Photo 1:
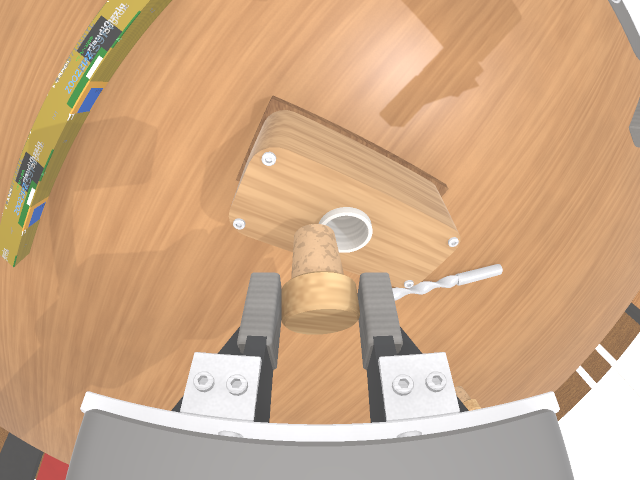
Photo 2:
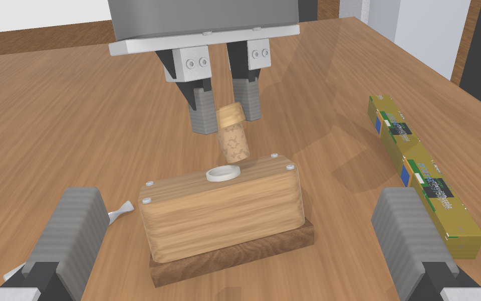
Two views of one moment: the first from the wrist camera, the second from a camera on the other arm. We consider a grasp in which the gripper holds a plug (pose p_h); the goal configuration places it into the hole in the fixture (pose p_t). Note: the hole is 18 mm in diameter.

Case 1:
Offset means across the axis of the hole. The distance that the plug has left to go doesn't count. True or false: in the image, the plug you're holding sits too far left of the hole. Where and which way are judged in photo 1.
True

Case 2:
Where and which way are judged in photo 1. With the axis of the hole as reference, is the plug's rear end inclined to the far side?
Yes

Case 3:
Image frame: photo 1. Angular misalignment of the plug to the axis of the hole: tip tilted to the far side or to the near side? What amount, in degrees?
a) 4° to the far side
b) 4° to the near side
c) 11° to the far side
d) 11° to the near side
d

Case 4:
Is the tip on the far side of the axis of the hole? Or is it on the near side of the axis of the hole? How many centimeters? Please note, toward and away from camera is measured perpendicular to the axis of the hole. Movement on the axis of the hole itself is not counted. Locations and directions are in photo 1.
Near side, 0.33 cm

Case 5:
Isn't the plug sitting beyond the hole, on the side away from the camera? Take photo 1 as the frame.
No

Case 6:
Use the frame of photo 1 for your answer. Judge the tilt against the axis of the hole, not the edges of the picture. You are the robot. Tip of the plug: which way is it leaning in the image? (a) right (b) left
b

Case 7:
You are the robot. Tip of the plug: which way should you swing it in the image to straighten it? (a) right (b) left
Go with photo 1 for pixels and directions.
a
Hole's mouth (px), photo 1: x=345, y=233
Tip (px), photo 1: x=314, y=236
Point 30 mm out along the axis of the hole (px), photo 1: x=351, y=297
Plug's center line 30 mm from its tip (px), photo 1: x=320, y=312
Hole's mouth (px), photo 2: x=222, y=170
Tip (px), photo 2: x=238, y=158
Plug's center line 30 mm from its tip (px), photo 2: x=222, y=113
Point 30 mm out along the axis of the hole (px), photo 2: x=213, y=123
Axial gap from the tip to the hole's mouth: 0.42 cm
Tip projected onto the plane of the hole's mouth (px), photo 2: x=240, y=165
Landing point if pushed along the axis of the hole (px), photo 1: x=314, y=228

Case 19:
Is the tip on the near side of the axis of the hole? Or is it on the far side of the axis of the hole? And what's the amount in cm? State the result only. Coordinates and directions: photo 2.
Far side, 0.47 cm

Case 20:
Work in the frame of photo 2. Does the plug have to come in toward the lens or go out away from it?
in
